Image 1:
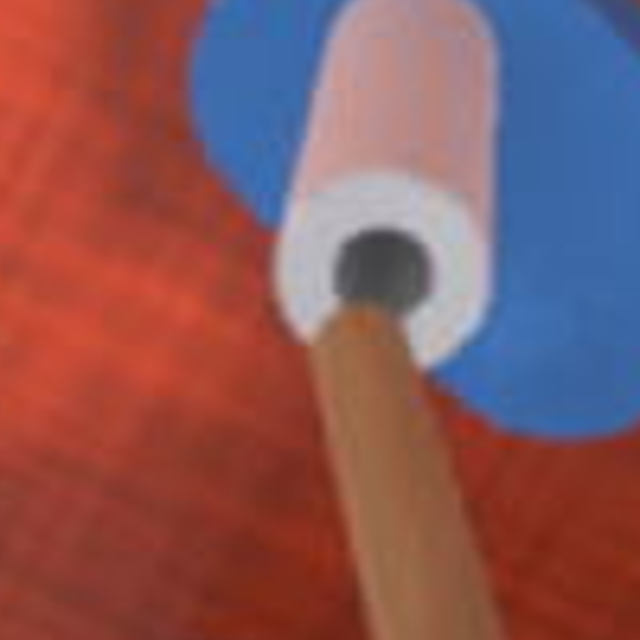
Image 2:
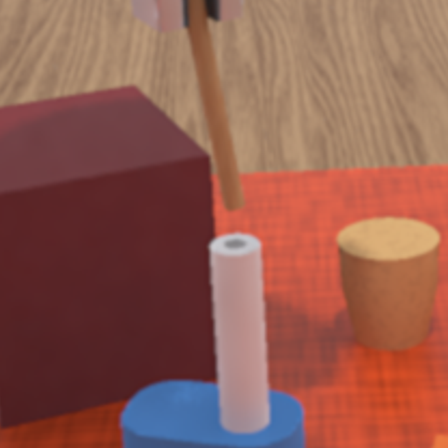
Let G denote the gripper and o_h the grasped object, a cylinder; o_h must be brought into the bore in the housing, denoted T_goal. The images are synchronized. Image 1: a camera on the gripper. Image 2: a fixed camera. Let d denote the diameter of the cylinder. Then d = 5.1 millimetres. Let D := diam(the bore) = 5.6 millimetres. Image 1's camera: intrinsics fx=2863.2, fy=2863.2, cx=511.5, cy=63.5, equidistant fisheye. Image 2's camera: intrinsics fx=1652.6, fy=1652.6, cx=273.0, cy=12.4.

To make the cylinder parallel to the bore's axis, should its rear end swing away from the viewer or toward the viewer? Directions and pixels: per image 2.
Away
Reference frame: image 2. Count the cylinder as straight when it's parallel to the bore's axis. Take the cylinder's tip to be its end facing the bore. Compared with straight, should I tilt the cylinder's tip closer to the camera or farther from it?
Closer to the camera.
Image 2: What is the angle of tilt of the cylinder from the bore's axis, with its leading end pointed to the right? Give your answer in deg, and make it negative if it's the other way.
8
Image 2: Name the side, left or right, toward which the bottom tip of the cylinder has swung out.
right
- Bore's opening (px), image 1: (382, 276)
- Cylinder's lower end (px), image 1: (360, 349)
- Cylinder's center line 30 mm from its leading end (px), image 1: (428, 604)
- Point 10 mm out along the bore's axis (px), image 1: (374, 340)
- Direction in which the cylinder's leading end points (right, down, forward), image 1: [-0.14, -0.26, 0.96]
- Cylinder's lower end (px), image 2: (234, 205)
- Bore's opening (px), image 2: (235, 243)
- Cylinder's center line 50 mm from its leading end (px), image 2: (193, 6)
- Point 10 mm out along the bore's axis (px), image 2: (233, 203)
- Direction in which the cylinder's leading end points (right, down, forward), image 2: [0.17, 0.93, 0.33]
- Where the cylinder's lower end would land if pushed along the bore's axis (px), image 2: (236, 241)
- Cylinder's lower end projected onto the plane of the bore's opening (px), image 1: (368, 291)
